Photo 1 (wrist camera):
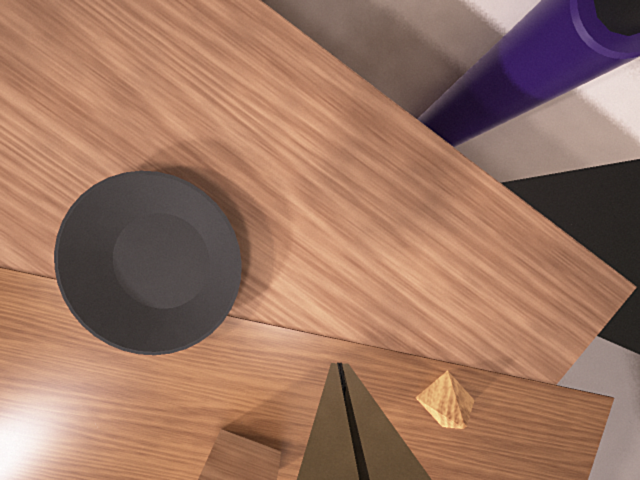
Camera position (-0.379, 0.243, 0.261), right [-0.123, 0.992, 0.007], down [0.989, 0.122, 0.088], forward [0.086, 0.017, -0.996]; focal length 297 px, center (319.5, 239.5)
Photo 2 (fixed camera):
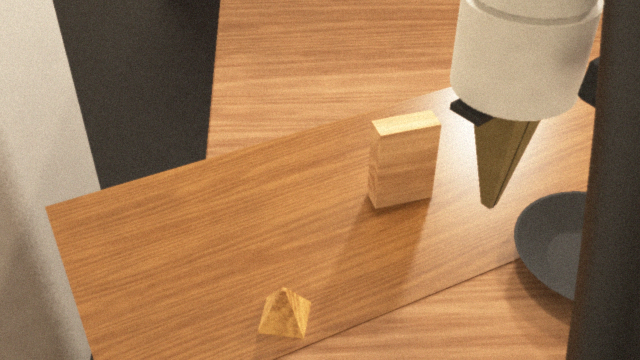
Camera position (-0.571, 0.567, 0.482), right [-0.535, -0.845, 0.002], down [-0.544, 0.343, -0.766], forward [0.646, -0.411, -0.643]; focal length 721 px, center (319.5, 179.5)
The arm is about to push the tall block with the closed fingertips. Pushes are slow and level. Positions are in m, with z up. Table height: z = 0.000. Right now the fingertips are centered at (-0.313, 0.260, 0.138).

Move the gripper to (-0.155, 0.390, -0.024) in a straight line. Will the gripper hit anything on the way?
Yes.
